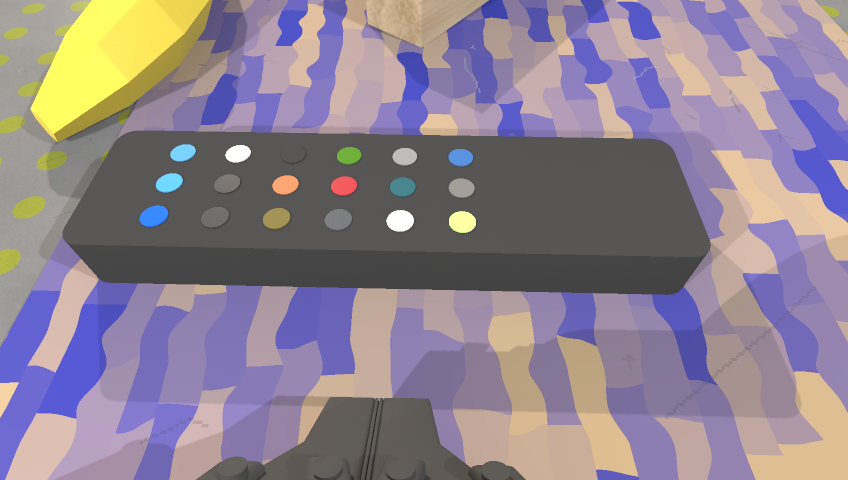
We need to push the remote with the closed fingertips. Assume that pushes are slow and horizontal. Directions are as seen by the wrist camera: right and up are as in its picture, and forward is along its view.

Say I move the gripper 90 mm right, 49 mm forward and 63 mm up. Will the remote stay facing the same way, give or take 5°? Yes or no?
No
